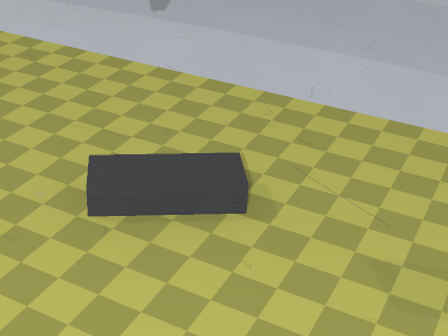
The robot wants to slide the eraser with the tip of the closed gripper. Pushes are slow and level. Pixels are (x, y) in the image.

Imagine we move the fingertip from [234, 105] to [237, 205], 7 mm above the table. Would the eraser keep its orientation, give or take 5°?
No.
